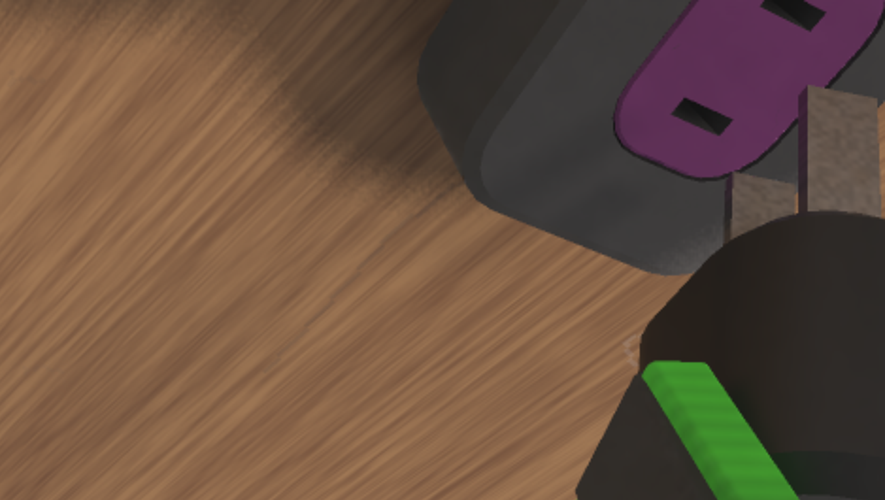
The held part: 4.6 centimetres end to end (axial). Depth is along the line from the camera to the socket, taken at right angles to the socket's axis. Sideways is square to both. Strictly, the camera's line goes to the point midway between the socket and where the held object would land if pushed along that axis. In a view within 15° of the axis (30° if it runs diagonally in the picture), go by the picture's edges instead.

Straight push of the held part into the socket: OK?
No. Tilt the held part's tail end 27° toward the top of the picture, pivoting on its leading end. Twist it 19° clockwise, as seen from its tail end. Move the held part 2 mm toward the top of the picture and 2 mm toward the viewer. Then guide it straight in.

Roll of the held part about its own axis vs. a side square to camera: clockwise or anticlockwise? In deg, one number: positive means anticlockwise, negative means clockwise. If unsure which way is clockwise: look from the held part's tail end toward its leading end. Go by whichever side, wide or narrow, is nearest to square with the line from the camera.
-30

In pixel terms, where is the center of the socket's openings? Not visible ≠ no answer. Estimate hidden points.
[746, 65]

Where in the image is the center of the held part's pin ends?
[796, 139]

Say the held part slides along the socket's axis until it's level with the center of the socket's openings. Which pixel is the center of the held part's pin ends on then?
[741, 86]

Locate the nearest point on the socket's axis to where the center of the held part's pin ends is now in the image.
[801, 117]
